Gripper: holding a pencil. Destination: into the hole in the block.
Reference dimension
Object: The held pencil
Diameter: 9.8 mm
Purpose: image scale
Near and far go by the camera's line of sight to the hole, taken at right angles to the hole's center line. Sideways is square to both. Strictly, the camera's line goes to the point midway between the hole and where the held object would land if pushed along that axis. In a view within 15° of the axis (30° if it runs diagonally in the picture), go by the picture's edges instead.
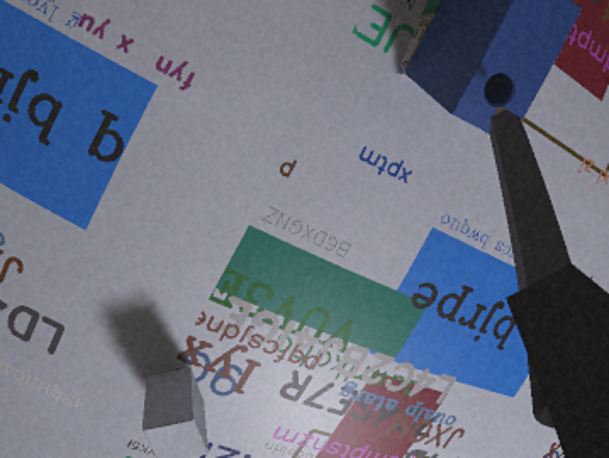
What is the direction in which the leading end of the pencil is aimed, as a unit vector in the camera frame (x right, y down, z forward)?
[0.25, -0.32, 0.91]

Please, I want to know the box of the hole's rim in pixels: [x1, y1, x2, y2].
[485, 73, 513, 104]

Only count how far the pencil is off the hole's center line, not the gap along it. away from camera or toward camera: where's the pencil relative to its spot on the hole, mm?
toward camera, 2.0 mm

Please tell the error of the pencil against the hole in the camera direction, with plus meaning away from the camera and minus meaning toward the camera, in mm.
-2.0 mm

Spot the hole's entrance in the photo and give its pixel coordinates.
(499, 89)

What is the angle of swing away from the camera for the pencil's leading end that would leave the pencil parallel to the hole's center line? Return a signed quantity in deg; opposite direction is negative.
-15

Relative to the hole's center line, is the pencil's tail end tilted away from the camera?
No

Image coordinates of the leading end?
(499, 107)

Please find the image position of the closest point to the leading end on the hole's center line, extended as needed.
(512, 97)

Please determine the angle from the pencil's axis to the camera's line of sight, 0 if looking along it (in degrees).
21

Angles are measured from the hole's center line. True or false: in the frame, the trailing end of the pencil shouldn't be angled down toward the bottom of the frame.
True

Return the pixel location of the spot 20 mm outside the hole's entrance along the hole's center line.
(529, 108)

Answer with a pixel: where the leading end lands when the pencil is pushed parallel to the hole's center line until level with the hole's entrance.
(487, 99)

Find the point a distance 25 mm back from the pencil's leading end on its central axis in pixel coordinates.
(509, 140)

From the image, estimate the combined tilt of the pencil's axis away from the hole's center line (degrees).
19
